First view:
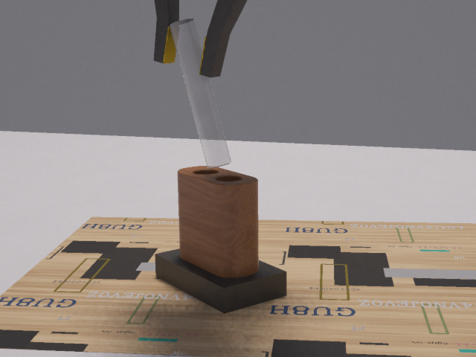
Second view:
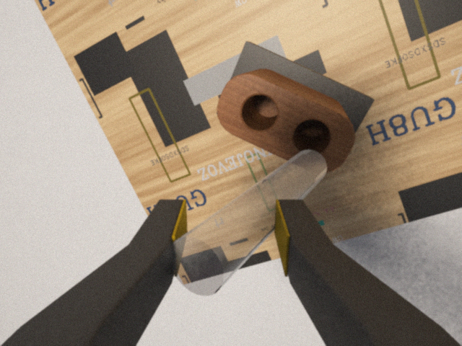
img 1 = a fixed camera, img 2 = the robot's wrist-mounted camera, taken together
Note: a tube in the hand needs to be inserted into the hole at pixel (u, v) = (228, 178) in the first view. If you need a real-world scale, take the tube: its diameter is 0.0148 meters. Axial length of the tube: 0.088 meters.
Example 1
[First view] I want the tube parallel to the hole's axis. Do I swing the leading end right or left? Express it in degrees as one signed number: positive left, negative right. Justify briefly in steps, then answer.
Leading end at [219, 166]
50 mm back along its center line: [198, 84]
If it were straight, that would be at [218, 81]
The difference has a component of 20.2 px left
At about 1.71 px/mm, that's 20.2 / 1.71 = 11.8 mm
Its tail end leans asin(11.8 / 50) = 14° that way, so its leading end points right
So: 14

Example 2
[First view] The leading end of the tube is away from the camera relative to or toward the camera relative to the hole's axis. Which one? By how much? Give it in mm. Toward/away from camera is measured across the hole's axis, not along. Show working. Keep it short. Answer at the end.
The first view: leading end at [219, 166], hole at [228, 178]
The second view: leading end at [310, 165], hole at [311, 137]
Let g be the gap along the axis, d the offset away from the first view's camera, and s the offset to the right in the first view
s ≈ -5.4 mm
In the first view it looks 7.4 mm out along the axis: 0.98 g + 0.21 d = 7.4
In the second view it looks 12.1 mm out along the axis: 0.22 g - 0.85 d - 0.49 s = 12.1
Solving: g = 9.4 mm, d = -8.7 mm
So: Toward, 8.7 mm

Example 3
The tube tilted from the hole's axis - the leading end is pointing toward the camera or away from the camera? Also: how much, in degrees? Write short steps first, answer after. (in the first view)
If it were straight, the tube would be seen about 79° from end-on
It's seen about 88° from end-on
Its tail end leans 88 - 79 = 9° away from the camera, so its leading end points toward the camera
So: Toward, 9°

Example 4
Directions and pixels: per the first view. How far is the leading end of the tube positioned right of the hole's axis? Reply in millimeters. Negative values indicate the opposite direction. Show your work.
Leading end at [219, 166], hole at [228, 178]
Gap along the axis ≈ 9.4 mm
Pushed straight in, it lands at [220, 181]
Its miss has a component of 8.9 px left
Scale that way ≈ 1.66 px/mm
Offset = 8.9 / 1.66 = 5.4 mm
So: -5.4
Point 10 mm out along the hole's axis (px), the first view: [228, 162]
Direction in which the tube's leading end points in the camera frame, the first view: [0.25, 0.97, 0.06]
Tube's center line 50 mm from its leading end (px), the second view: [263, 207]
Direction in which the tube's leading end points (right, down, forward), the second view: [0.48, -0.28, 0.83]
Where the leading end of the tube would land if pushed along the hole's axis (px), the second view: [310, 159]
